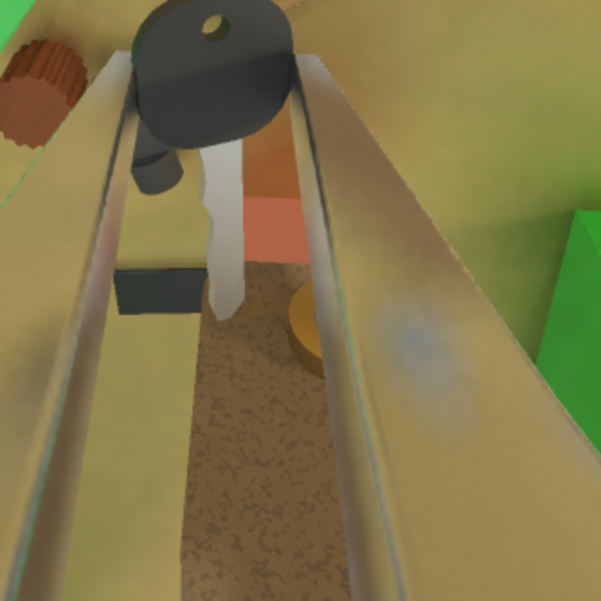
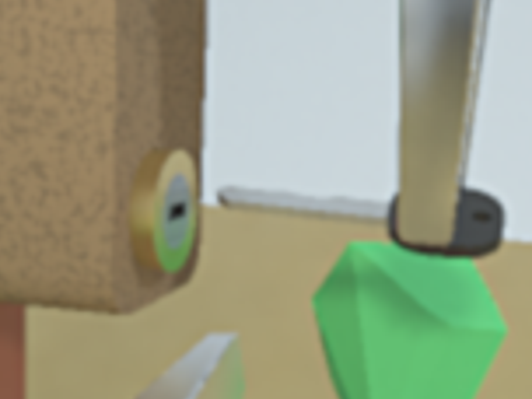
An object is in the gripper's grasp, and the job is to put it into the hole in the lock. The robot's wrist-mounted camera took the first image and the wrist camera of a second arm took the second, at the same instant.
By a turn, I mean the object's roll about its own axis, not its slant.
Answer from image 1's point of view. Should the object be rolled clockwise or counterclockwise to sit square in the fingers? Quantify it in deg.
clockwise, 21 deg

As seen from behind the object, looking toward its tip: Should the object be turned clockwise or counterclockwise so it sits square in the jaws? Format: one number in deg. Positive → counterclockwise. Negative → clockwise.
-21

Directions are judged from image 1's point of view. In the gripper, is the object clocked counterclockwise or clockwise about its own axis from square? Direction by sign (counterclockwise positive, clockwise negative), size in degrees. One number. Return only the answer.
21
